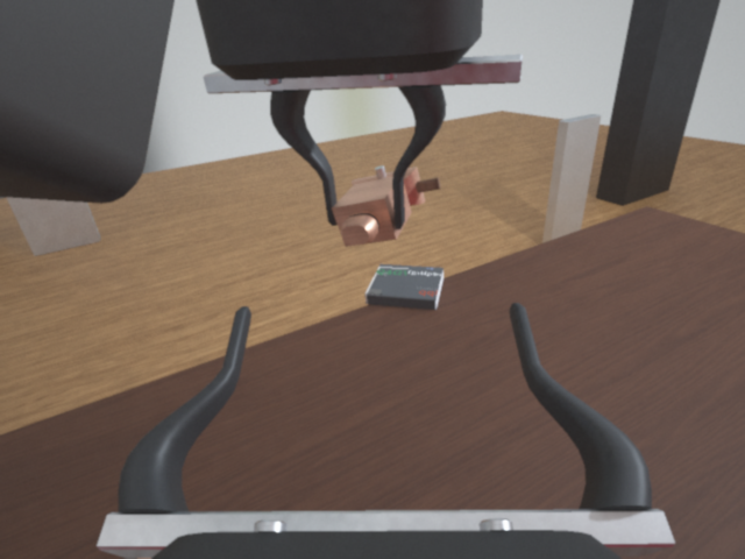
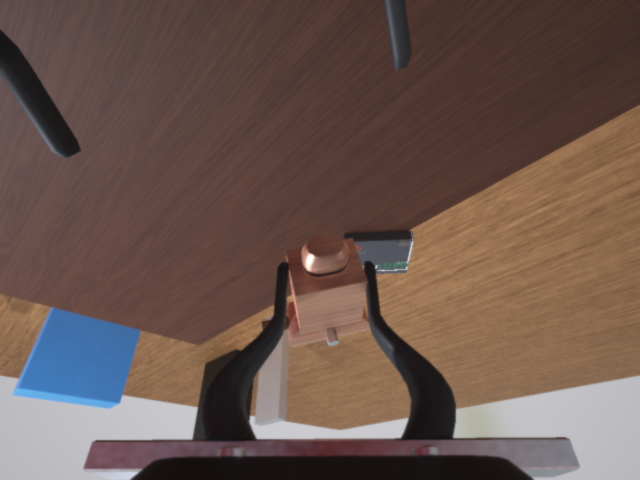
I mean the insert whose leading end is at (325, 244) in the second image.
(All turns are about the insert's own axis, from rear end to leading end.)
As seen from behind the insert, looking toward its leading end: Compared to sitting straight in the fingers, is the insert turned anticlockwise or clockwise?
Clockwise
